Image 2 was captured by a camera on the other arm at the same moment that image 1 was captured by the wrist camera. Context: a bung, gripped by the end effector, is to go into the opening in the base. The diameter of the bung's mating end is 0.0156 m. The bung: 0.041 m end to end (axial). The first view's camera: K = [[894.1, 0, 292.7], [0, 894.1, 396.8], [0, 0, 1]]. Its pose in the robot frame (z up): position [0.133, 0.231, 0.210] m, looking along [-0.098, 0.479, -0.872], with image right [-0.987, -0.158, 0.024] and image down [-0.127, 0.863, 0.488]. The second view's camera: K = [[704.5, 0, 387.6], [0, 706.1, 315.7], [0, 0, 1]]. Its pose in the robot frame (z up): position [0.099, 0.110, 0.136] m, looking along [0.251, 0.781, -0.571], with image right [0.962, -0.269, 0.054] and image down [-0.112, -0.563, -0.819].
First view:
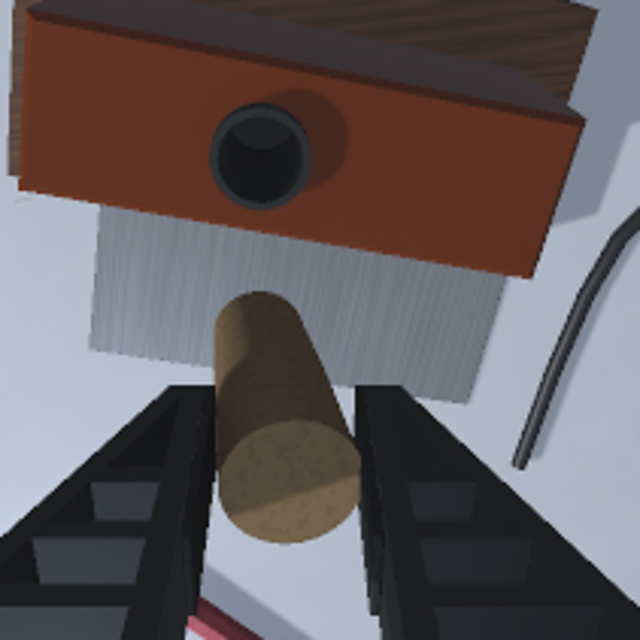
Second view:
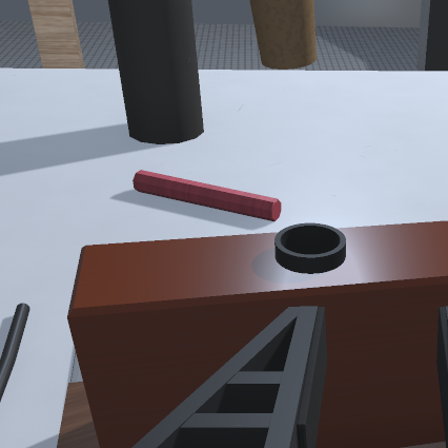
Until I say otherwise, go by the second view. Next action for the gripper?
Tilt the bung's back end 5° to the right and 3° away from the viewer, pivoting on its tip. Move the bung 4.6 mm to the right and 14.6 mm toward the viewer. Then push it straight in.
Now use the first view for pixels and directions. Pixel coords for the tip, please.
(258, 333)
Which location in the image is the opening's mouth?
(260, 160)
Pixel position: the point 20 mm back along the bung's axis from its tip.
(272, 394)
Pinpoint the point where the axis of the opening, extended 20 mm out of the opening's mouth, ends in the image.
(259, 191)
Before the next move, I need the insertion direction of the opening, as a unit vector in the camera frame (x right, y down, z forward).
[-0.02, -0.49, 0.87]
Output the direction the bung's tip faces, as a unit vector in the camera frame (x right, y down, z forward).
[-0.12, -0.47, 0.87]
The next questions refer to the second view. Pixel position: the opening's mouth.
(310, 239)
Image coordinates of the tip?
(289, 60)
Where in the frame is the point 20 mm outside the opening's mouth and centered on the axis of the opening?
(309, 169)
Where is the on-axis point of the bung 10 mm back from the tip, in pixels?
(284, 17)
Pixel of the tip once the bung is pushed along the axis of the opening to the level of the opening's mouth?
(293, 214)
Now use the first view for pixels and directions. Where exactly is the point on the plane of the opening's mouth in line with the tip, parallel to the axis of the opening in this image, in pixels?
(260, 239)
